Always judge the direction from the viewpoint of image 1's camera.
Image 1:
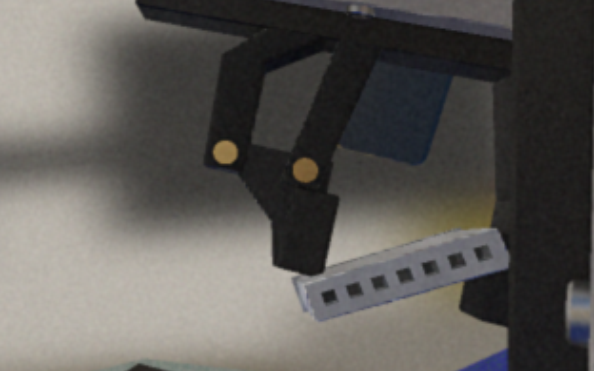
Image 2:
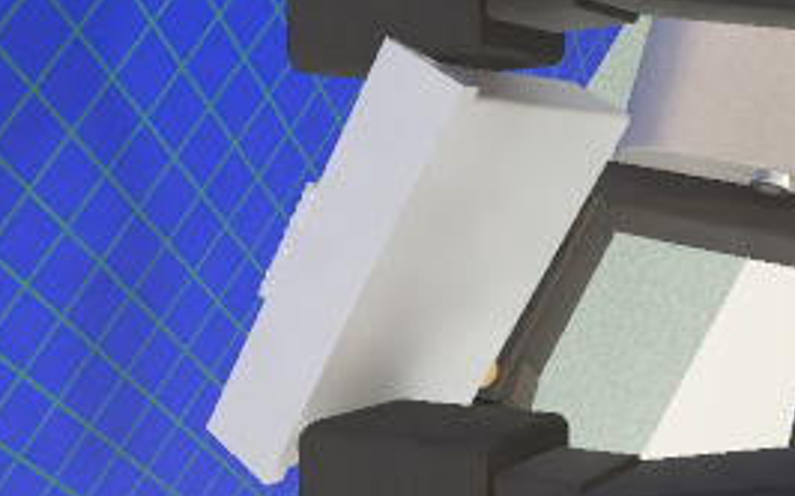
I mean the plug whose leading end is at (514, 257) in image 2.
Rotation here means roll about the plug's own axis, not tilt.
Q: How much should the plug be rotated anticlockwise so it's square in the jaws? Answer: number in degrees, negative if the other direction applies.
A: -32
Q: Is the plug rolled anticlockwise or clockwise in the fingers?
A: anticlockwise
